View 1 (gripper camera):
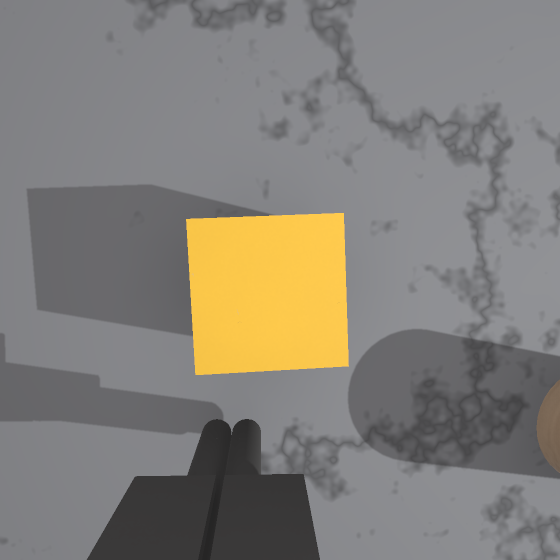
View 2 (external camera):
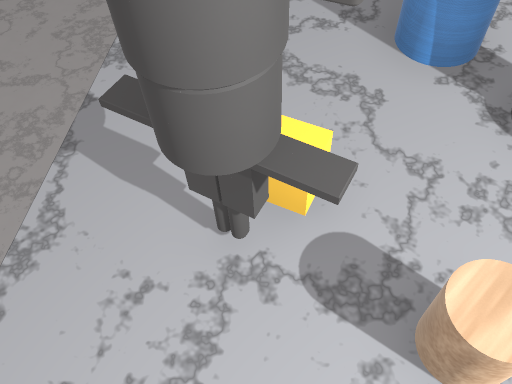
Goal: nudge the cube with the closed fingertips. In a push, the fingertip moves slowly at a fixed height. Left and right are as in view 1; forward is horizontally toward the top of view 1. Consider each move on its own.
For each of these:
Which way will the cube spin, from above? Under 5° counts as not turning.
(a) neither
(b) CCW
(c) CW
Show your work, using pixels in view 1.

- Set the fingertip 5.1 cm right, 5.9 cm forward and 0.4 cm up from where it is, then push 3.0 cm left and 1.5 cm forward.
Center of mass: [268, 287]
Path: [377, 272] to [292, 228]
Looking along the push, its line passes 2.1 cm right of the center of mass.
Pushing on the right turns it counterclockwise.
Answer: b

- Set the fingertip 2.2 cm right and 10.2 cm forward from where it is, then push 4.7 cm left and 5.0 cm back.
Center of mass: [268, 287]
Path: [293, 145] to [159, 289]
Looking along the push, its line passes 2.7 cm right of the center of mass.
Pushing on the right turns it counterclockwise.
Answer: b

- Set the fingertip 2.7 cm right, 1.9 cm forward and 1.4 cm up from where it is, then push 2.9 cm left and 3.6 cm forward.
Center of mass: [268, 287]
Path: [311, 396] to [220, 286]
Looking along the push, its line passes 1.1 cm left of the center of mass.
Pushing on the left turns it clockwise.
Answer: c

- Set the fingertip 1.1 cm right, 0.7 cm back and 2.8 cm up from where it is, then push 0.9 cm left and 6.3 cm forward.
Center of mass: [268, 287]
Path: [262, 503] to [230, 285]
Looking along the push, its line passes 1.0 cm left of the center of mass.
Pushing on the left turns it clockwise.
Answer: c

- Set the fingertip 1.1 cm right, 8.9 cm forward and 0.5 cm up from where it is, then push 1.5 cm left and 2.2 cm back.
Center of mass: [268, 287]
Path: [262, 181] to [216, 245]
Looking along the push, its line passes 2.2 cm right of the center of mass.
Pushing on the right turns it counterclockwise.
Answer: b
